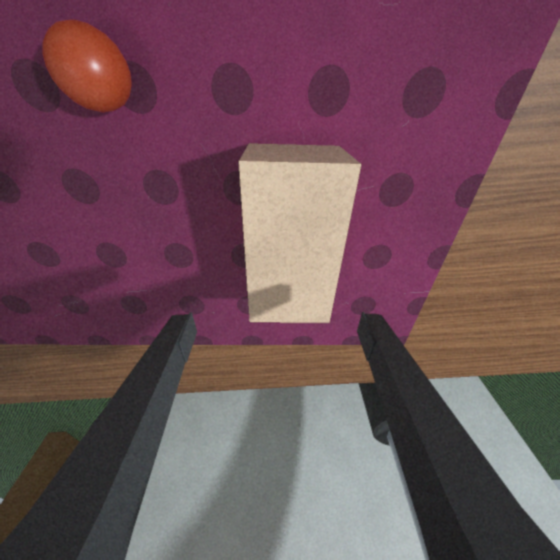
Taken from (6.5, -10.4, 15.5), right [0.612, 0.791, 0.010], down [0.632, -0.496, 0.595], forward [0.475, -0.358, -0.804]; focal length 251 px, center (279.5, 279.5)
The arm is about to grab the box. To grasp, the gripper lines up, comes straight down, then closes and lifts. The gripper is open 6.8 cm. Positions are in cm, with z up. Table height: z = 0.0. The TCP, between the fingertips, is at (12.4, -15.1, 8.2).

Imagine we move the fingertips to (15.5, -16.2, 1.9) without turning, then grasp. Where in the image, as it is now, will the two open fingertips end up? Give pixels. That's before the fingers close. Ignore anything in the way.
(242, 286) and (340, 286)

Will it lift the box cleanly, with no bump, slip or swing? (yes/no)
yes

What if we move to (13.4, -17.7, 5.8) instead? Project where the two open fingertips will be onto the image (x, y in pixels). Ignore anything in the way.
(187, 321) and (311, 320)

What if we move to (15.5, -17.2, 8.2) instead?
(212, 374) and (348, 373)

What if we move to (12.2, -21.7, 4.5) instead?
(136, 322) and (246, 322)

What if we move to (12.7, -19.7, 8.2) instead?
(134, 366) and (275, 366)

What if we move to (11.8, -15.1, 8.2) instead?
(182, 313) and (351, 313)

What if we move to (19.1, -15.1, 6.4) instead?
(288, 361) and (402, 360)

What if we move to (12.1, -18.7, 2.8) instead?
(174, 281) and (281, 280)

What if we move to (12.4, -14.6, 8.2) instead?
(202, 317) and (369, 316)
